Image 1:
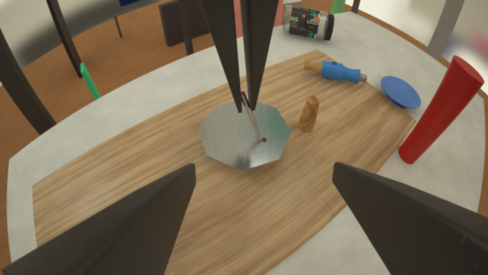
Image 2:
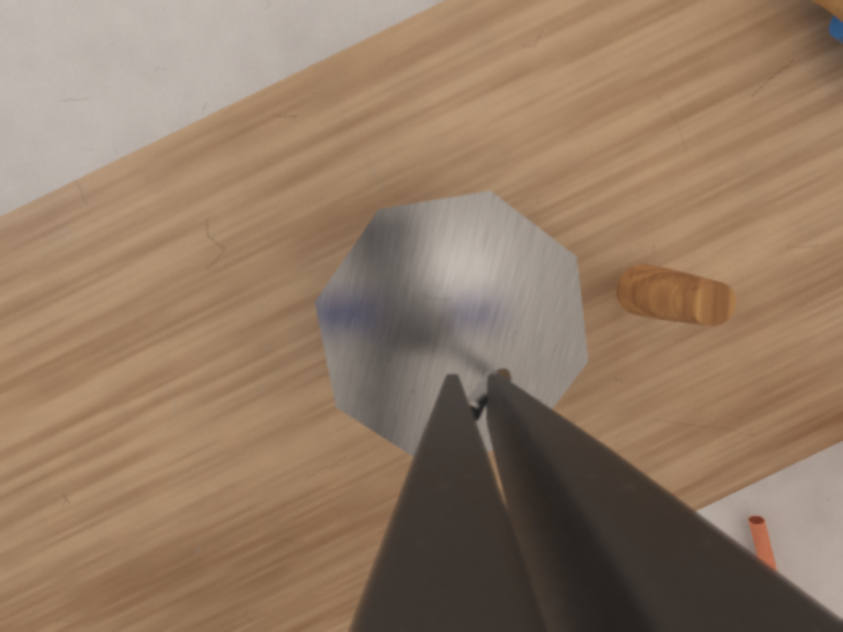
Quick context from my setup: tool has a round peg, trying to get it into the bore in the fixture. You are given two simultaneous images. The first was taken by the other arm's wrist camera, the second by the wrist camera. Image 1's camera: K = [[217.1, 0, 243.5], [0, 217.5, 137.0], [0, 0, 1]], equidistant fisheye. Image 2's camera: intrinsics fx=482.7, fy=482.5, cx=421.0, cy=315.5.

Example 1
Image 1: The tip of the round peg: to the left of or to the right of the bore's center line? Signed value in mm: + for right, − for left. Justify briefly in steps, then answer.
Tip at [260, 138], bore at [264, 139]
Gap along the axis ≈ 0.8 mm
Pushed straight in, it lands at [260, 139]
Its miss has a component of 4.0 px left
Scale that way ≈ 1.04 px/mm
Offset = 4.0 / 1.04 = 3.8 mm
Final answer: -3.8
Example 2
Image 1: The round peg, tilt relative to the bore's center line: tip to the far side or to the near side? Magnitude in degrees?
Near side, 2°
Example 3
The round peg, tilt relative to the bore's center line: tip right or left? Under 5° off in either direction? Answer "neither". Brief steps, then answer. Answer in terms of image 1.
Tip at [260, 138]
50 mm back along its center line: [243, 98]
If it were straight, that would be at [263, 99]
The difference has a component of 20.2 px left
At about 1.25 px/mm, that's 20.2 / 1.25 = 16.2 mm
Its back end leans asin(16.2 / 50) = 19° that way, so its tip points right
Final answer: Right
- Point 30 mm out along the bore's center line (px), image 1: [266, 117]
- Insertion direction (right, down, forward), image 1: [0.00, 0.62, 0.78]
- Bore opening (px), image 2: [502, 377]
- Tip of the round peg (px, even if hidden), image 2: [492, 376]
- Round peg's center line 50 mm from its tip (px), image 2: [473, 406]
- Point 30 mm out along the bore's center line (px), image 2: [528, 407]
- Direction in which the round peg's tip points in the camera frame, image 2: [0.23, -0.02, 0.97]
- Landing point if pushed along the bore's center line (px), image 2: [491, 375]
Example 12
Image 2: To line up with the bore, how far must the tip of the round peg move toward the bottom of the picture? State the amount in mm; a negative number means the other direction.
0.8
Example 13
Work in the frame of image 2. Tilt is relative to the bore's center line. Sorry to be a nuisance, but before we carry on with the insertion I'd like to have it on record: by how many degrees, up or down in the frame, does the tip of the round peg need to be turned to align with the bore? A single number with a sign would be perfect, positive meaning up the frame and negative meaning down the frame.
+7°
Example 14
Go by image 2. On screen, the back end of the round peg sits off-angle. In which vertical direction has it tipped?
Up
